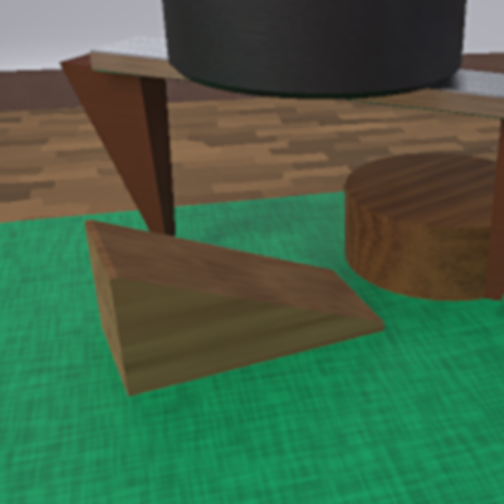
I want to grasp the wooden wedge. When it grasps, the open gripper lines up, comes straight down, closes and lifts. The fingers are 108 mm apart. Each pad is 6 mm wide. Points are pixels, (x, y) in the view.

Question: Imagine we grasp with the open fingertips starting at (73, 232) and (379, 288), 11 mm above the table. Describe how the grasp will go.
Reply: It slips out of the fingers as they lift.
